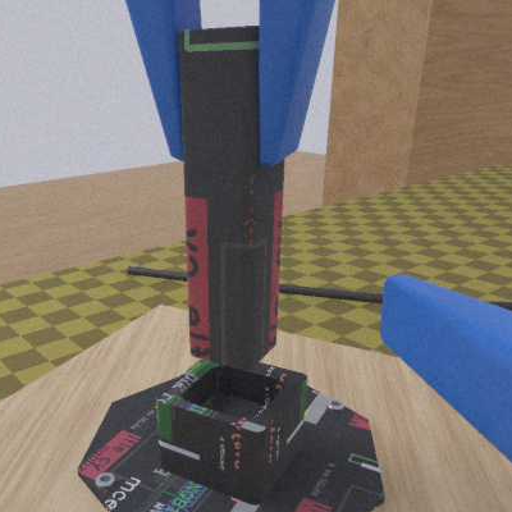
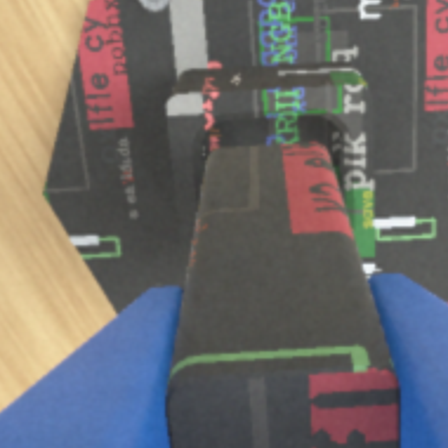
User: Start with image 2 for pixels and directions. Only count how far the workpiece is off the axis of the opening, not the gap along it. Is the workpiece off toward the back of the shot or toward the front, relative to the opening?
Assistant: Toward the front
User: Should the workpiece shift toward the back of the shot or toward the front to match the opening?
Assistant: Toward the back
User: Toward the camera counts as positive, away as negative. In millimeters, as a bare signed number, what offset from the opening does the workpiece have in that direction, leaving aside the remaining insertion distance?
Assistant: 1.8
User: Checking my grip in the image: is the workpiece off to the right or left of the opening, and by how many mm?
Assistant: Left, 0.9 mm
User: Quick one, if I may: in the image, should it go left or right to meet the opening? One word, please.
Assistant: right
